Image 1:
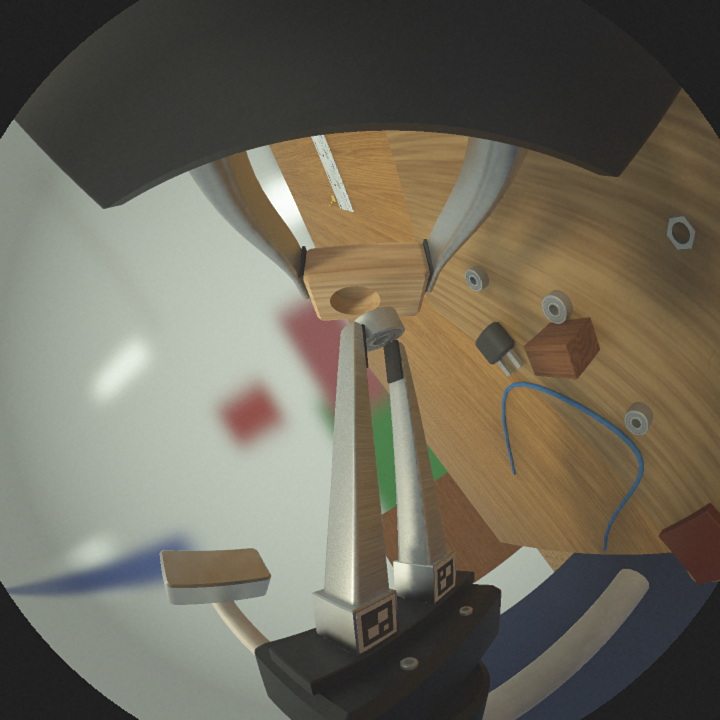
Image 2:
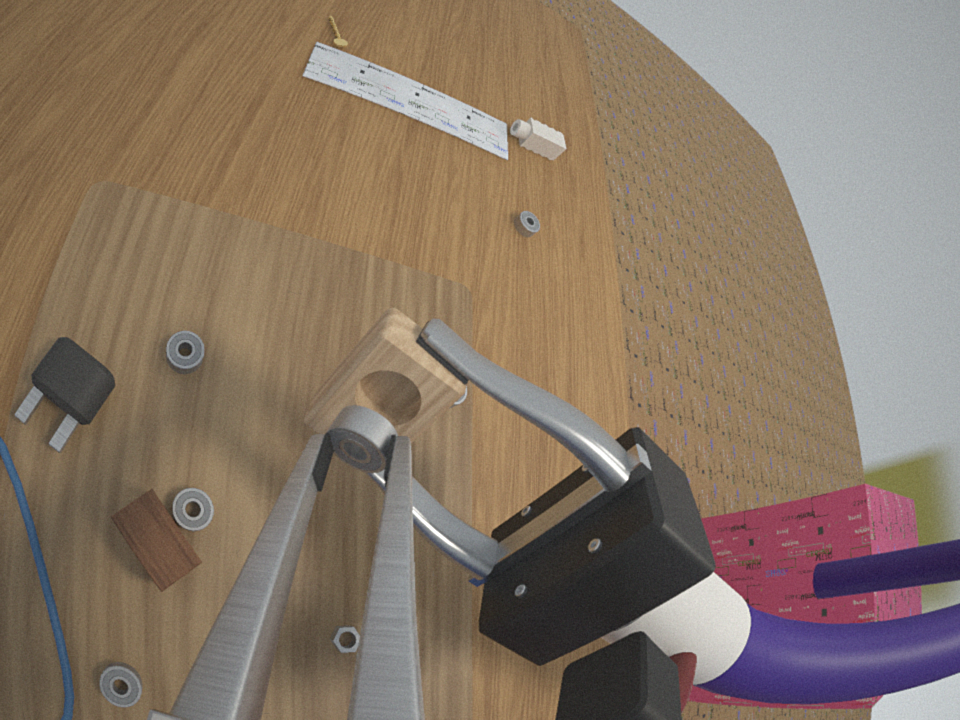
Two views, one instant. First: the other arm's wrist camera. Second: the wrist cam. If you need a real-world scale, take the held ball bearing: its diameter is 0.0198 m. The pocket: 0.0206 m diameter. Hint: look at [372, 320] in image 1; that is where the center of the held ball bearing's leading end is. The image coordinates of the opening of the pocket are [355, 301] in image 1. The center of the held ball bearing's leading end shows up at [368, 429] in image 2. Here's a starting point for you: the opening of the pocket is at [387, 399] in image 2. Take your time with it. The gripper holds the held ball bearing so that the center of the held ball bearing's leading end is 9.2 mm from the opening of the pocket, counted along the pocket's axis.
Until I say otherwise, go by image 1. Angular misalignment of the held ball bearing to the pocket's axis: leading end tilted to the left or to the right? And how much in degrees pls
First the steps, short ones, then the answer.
Leading end at [372, 320]
10 mm back along its center line: [383, 342]
If it were straight, that would be at [374, 343]
The difference has a component of 9.1 px to the right
At about 2.64 px/mm, that's 9.1 / 2.64 = 3.4 mm
Its rear end leans asin(3.4 / 10) = 20° that way, so its leading end points to the left
So: 20° left
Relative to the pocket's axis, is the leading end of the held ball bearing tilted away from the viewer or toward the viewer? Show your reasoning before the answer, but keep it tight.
Leading end at [372, 320]
10 mm back along its center line: [383, 342]
If it were straight, that would be at [374, 343]
The difference has a component of 1.2 px away from the viewer
At about 1.14 px/mm, that's 1.2 / 1.14 = 1.1 mm
Its rear end leans asin(1.1 / 10) = 6° that way, so its leading end points toward the viewer
So: toward
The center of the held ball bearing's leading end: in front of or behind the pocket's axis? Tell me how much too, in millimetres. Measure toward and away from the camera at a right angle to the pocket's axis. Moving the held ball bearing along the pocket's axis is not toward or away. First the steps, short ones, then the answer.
Image 1: leading end at [372, 320], pocket at [355, 301]
Image 2: leading end at [368, 429], pocket at [387, 399]
Let g be the gap along the axis, d the offset away from image 1's camera, and s the offset to the right in image 1
s ≈ 6.7 mm
In image 1 it looks 7.7 mm out along the axis: 0.82 g + 0.57 d - 0.02 s = 7.7
In image 2 it looks -3.4 mm across the axis (right is positive): -0.9 d - 0.44 s = -3.4
Solving: g = 9.2 mm, d = 0.5 mm
So: 0.5 mm behind
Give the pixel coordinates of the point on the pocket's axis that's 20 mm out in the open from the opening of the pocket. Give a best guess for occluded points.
[356, 345]
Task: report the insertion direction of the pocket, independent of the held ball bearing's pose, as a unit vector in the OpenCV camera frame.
[-0.03, -0.93, 0.37]
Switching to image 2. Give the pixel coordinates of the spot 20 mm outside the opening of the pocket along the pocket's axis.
[377, 441]
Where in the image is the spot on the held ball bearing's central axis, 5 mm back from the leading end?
[361, 441]
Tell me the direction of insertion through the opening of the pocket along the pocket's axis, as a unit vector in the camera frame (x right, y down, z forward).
[0.00, -0.51, 0.86]
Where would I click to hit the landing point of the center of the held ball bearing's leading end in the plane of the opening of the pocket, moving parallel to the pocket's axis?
[373, 411]
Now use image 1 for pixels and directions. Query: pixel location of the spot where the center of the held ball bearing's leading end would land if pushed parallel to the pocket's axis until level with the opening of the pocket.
[371, 301]
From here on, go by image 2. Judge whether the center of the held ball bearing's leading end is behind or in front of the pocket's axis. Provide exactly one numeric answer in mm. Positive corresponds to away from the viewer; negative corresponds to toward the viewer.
5.9
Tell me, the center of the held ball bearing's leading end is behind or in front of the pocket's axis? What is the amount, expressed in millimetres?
5.9 mm behind
